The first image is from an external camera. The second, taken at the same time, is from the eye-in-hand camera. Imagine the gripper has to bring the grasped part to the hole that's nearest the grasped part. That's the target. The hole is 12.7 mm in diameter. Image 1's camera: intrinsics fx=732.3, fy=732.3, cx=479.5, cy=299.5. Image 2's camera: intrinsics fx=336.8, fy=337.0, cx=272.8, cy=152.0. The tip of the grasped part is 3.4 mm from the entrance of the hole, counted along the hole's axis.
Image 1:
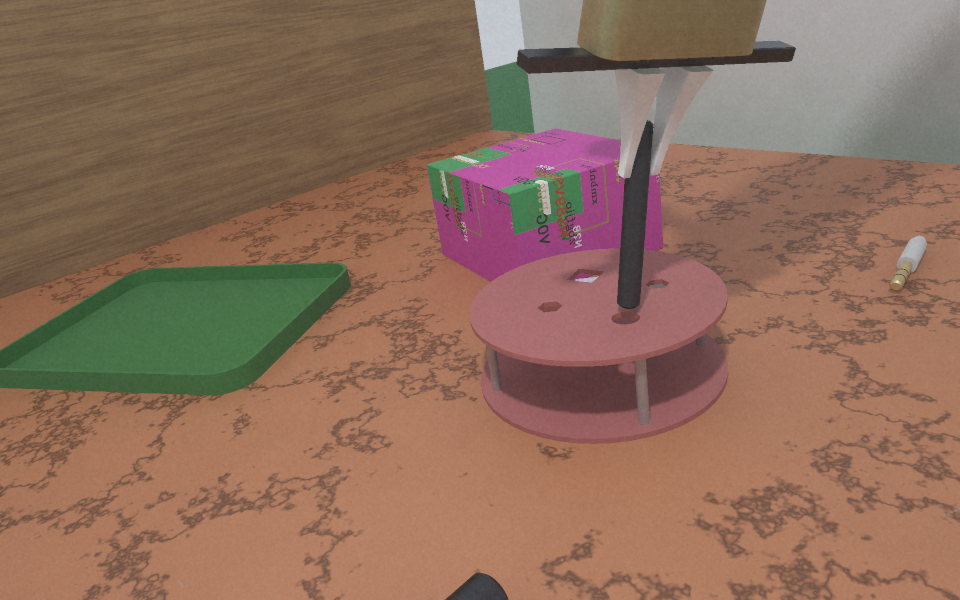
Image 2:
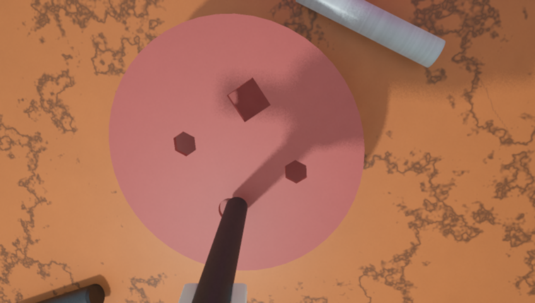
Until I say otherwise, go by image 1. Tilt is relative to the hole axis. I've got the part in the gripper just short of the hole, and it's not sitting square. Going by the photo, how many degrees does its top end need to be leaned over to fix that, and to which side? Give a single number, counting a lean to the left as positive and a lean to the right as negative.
7.4°
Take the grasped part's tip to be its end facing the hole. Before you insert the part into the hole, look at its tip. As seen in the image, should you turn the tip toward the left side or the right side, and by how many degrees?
The right side, 7.4 degrees
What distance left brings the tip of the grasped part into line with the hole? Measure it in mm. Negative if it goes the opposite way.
+1.5
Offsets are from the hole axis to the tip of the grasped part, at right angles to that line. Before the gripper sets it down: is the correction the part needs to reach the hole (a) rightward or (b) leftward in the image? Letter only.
b
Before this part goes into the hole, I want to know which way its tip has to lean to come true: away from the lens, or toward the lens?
Away from the lens
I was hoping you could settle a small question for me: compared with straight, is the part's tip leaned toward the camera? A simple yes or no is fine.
Yes
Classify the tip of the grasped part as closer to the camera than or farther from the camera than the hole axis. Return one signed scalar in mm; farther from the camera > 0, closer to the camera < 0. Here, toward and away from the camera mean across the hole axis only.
+5.4
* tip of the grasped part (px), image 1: (628, 305)
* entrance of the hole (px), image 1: (625, 317)
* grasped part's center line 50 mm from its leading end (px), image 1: (635, 198)
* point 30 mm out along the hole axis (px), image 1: (621, 256)
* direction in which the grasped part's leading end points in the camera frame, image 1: [0.01, 0.93, 0.37]
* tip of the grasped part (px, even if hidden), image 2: (237, 206)
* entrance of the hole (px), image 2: (230, 210)
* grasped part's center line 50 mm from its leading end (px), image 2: (221, 264)
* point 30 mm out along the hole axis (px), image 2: (211, 239)
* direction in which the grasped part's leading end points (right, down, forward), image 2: [0.00, -0.24, 0.97]
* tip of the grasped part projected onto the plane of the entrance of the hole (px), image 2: (238, 203)
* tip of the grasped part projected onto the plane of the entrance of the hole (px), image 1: (628, 312)
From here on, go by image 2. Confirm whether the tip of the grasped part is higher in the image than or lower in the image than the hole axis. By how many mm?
higher, 3.9 mm
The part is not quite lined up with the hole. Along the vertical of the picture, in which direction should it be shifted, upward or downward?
Downward
